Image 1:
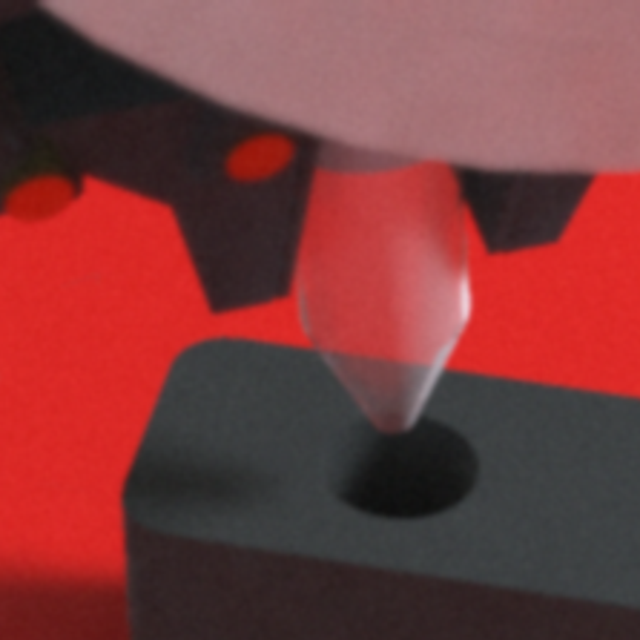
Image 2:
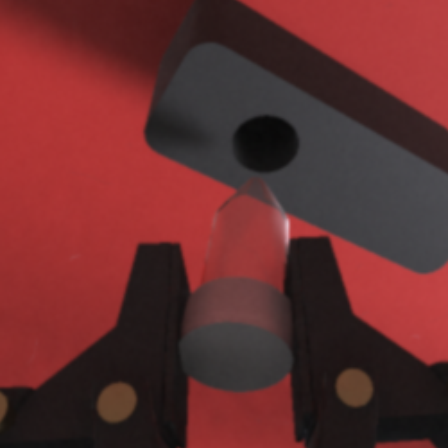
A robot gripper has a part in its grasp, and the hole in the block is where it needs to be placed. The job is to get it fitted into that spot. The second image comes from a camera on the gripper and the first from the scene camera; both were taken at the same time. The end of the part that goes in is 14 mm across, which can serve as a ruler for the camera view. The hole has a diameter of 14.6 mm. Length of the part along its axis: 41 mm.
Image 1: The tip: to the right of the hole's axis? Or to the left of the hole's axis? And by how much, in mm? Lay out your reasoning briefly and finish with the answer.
Tip at x=393, y=418, hole at x=399, y=465
Gap along the axis ≈ 9.0 mm
Pushed straight in, it lands at x=389, y=495
Its miss has a component of 8.4 px left
Scale that way ≈ 11.11 px/mm
Offset = 8.4 / 11.11 = 0.8 mm
Answer: left, 0.8 mm

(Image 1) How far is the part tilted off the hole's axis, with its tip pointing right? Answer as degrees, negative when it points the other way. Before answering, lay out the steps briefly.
Tip at x=393, y=418
20 mm back along its center line: x=378, y=238
If it were straight, that would be at x=402, y=228
The difference has a component of 23.6 px left
At about 12.46 px/mm, that's 23.6 / 12.46 = 1.9 mm
Its back end leans asin(1.9 / 20) = 5° that way, so its tip points right
Answer: 5

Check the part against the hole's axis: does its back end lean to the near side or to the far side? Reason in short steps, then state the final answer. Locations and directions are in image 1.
Tip at x=393, y=418
20 mm back along its center line: x=378, y=238
If it were straight, that would be at x=402, y=228
The difference has a component of 10.3 px to the near side
At about 7.45 px/mm, that's 10.3 / 7.45 = 1.4 mm
Its back end leans asin(1.4 / 20) = 4° that way, so its tip points to the far side
Answer: near side

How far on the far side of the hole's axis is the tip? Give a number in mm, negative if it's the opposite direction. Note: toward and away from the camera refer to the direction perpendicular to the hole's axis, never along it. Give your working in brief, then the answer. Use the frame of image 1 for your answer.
Image 1: tip at x=393, y=418, hole at x=399, y=465
Image 2: tip at x=256, y=183, hole at x=265, y=145
Let g be the gap along the axis, d the offset away from image 1's camera, and s the offset to the right in image 1
s ≈ -0.8 mm
In image 1 it looks 4.0 mm out along the axis: 0.75 g + 0.66 d = 4.0
In image 2 it looks 7.7 mm out along the axis: 0.53 g - 0.74 d + 0.4 s = 7.7
Solving: g = 9.1 mm, d = -4.3 mm
Answer: -4.3

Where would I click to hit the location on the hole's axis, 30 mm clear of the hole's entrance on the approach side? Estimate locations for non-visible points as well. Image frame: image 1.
x=414, y=187

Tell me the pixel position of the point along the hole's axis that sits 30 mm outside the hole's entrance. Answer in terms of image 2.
x=274, y=239

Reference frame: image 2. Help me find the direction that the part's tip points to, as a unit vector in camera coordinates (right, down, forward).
[0.03, -0.60, 0.80]

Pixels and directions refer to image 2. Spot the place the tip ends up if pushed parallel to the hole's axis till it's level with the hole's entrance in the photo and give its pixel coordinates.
x=254, y=159

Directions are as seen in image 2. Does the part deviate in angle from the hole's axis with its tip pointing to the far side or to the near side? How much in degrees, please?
near side, 1 degree
